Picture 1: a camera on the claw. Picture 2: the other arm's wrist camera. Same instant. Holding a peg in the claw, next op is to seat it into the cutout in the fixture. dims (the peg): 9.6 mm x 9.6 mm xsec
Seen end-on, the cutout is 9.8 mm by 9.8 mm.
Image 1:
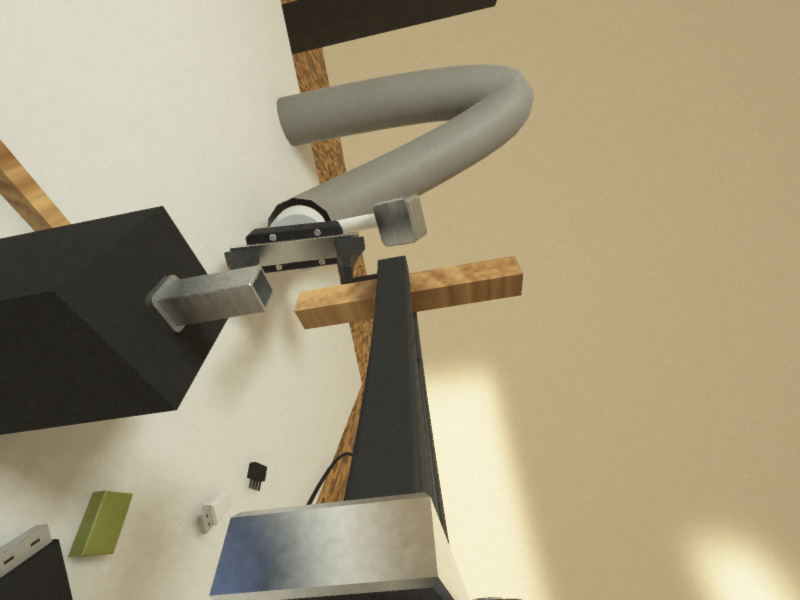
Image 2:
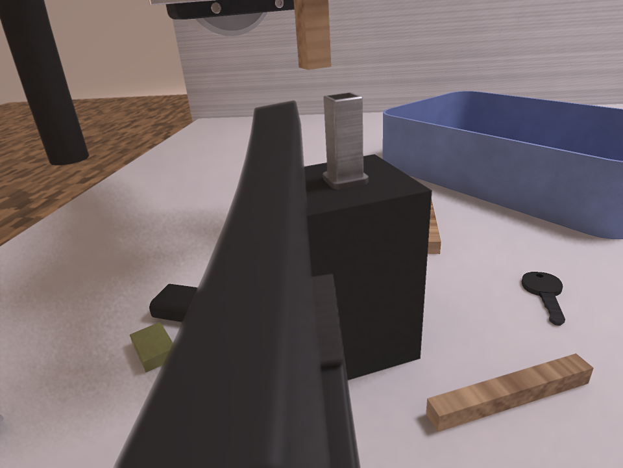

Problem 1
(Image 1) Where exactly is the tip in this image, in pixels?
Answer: (301, 310)
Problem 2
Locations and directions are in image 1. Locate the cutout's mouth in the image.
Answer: (263, 288)
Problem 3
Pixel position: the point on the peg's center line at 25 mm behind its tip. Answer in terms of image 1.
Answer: (370, 299)
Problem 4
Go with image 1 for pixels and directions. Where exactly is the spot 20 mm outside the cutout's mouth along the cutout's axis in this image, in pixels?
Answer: (317, 278)
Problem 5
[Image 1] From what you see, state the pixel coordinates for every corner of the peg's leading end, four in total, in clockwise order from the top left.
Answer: (299, 292), (308, 310), (304, 329), (294, 311)
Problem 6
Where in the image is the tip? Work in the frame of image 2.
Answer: (314, 67)
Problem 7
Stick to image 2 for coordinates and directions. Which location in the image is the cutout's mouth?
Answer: (342, 96)
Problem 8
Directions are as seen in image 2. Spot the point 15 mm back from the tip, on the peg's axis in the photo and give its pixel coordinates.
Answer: (312, 24)
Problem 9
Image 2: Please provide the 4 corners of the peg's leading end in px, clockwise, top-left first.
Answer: (298, 67), (320, 64), (331, 66), (308, 70)
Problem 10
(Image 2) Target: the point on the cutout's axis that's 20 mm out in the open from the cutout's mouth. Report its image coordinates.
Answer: (340, 41)
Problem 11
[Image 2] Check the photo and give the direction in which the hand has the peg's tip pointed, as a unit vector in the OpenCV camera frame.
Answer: [0.07, 0.88, 0.48]
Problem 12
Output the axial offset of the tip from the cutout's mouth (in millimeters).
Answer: 11.4
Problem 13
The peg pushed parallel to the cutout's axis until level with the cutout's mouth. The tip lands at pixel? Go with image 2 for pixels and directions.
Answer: (316, 97)
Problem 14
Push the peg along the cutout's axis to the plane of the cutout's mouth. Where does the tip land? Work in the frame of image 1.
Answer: (271, 315)
